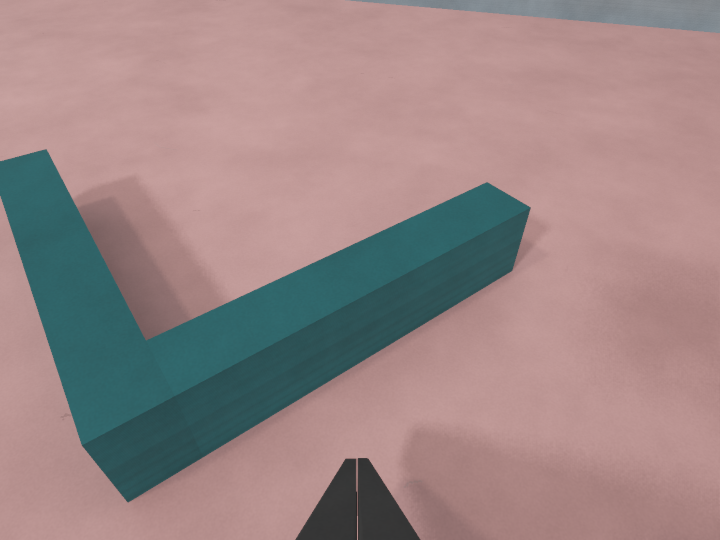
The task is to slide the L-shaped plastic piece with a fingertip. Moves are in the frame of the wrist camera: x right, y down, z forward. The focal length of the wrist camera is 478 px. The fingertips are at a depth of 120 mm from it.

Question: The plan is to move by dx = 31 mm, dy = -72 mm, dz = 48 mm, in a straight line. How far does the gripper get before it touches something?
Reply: All the way

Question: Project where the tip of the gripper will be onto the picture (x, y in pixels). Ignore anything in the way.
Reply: (445, 209)

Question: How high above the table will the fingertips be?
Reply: 46 mm
